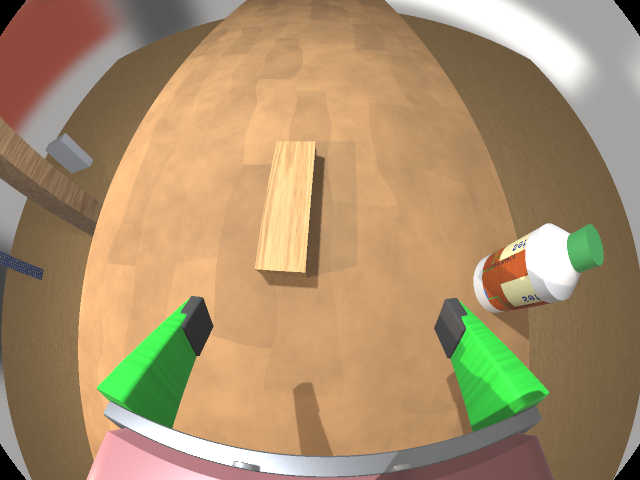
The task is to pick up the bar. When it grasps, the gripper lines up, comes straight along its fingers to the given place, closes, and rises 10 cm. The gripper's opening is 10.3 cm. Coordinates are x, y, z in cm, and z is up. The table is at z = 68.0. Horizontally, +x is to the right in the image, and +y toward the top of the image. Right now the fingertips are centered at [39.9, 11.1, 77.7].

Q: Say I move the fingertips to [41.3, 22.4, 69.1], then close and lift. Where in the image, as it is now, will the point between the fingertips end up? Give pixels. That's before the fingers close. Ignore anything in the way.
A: [339, 190]

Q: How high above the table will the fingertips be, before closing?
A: 1.1 cm

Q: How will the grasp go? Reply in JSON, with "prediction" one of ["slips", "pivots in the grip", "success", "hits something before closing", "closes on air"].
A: {"prediction": "hits something before closing"}
